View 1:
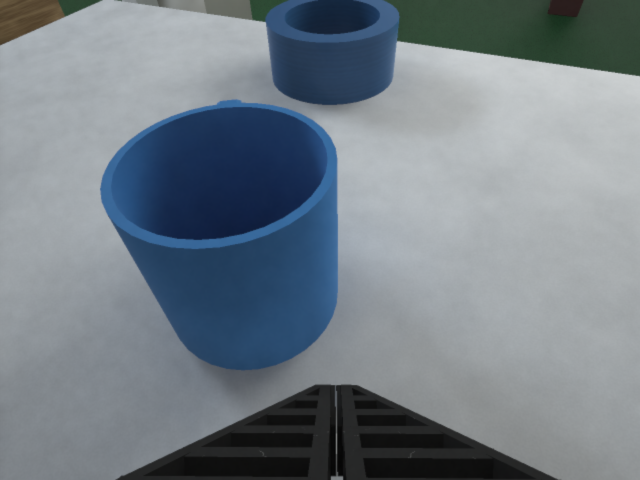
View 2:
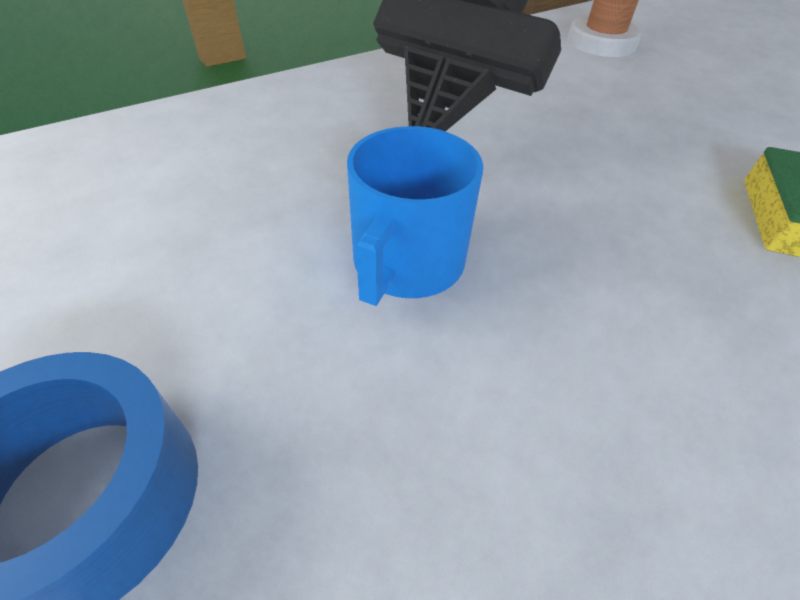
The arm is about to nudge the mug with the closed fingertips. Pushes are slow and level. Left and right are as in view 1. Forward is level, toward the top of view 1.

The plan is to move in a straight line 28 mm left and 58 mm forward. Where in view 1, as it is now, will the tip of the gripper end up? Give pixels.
(260, 258)

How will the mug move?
It slides along with almost no turn.

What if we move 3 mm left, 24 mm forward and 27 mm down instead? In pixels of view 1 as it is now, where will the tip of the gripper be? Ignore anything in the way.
(327, 369)

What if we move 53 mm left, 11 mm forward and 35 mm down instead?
(197, 413)

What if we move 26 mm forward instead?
(334, 329)

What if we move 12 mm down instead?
(336, 419)

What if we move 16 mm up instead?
(335, 383)

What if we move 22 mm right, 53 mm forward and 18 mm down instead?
(385, 292)

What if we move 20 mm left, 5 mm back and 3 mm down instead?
(268, 426)

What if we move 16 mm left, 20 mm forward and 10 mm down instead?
(288, 357)
